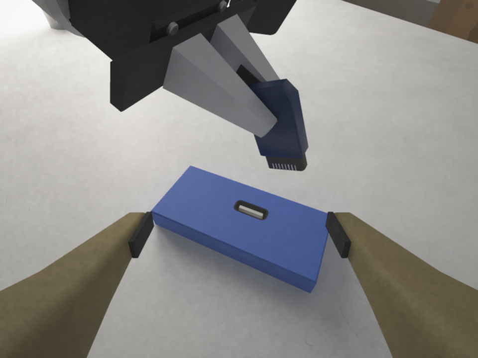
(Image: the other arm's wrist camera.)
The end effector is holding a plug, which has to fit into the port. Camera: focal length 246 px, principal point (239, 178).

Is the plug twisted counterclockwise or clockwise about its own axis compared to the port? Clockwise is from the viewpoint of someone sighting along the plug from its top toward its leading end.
clockwise
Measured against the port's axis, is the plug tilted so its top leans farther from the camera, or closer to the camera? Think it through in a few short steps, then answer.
If it were straight, the plug would be seen about 47° from end-on
It's seen about 54° from end-on
Its top leans 54 - 47 = 7° farther from the camera, so its leading end points closer to the camera
Answer: farther
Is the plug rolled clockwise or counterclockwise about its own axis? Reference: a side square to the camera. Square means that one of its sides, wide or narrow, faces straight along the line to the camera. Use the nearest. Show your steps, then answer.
Across its leading end, its midline runs from (270, 164) to (306, 167)
Square to the camera, that would run from (268, 170) to (307, 161)
So it's rolled about 30° clockwise
Answer: clockwise
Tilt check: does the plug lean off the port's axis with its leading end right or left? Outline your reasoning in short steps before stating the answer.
Leading end at (287, 166)
30 mm back along its center line: (274, 114)
If it were straight, that would be at (297, 116)
The difference has a component of 23.3 px left
At about 2.26 px/mm, that's 23.3 / 2.26 = 10.3 mm
Its top leans asin(10.3 / 30) = 20° that way, so its leading end points right
Answer: right
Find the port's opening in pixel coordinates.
(250, 209)
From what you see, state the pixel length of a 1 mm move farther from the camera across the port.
1.2
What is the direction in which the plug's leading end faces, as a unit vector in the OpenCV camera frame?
[0.31, 0.75, 0.58]
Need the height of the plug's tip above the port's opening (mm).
41.7 mm
